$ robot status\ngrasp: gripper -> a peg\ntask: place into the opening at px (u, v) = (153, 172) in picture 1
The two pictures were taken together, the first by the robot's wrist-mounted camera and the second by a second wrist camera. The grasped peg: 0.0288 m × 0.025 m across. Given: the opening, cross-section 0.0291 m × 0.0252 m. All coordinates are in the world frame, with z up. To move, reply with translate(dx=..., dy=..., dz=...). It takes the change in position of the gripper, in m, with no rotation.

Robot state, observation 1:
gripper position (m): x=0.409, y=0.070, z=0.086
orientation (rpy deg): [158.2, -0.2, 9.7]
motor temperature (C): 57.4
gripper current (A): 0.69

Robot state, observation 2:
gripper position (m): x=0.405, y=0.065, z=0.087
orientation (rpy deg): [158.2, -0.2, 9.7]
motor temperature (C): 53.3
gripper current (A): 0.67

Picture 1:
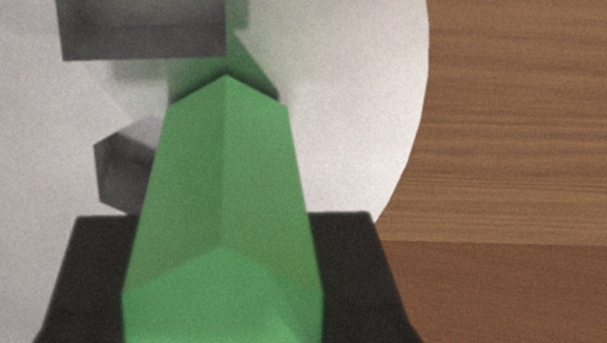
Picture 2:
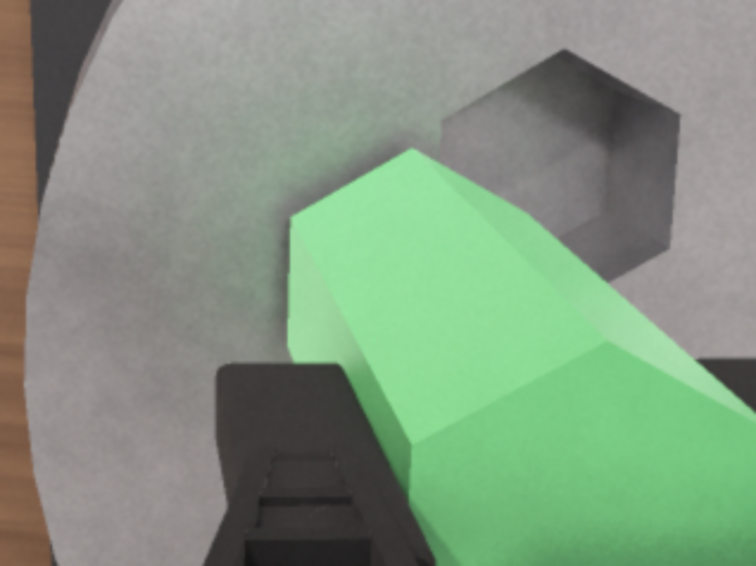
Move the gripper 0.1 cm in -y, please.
translate(dx=0.000, dy=-0.001, dz=0.000)
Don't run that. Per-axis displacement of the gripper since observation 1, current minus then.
x=-0.004, y=-0.005, z=0.001
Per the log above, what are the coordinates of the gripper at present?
x=0.405, y=0.065, z=0.087
